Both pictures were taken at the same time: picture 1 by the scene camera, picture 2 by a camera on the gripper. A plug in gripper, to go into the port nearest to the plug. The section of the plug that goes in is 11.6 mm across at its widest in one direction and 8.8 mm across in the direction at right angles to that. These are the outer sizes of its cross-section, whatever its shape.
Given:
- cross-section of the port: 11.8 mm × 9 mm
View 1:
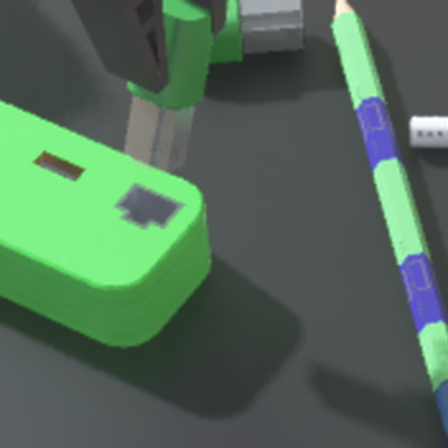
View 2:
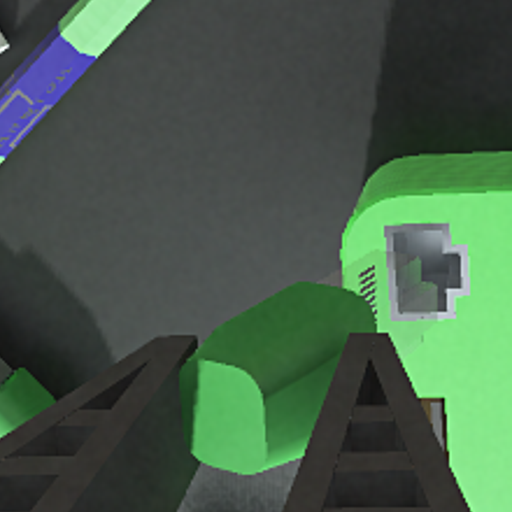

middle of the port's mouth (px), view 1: [149, 205]
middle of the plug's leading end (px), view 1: [153, 161]
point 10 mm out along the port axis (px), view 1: [144, 172]
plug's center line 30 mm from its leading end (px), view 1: [176, 27]
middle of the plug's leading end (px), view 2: [400, 295]
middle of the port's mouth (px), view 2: [420, 272]
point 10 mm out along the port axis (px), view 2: [413, 300]
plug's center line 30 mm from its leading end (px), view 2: [248, 398]
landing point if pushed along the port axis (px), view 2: [409, 260]
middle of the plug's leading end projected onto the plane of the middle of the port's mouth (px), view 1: [159, 204]

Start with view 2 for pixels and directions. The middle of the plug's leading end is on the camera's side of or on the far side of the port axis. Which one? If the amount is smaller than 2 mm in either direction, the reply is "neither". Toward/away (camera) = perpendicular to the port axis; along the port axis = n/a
neither

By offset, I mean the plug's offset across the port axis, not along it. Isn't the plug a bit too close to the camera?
Yes

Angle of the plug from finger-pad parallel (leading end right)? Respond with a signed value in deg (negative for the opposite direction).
25

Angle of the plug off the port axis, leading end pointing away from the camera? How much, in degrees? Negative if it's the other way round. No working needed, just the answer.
-7

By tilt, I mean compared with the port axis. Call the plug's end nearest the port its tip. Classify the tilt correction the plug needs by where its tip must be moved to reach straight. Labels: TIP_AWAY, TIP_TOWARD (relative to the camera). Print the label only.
TIP_AWAY

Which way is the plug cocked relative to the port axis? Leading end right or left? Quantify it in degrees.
right, 24 degrees

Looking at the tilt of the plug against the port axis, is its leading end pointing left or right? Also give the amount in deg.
right, 24 degrees

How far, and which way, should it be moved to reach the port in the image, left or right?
2 mm right
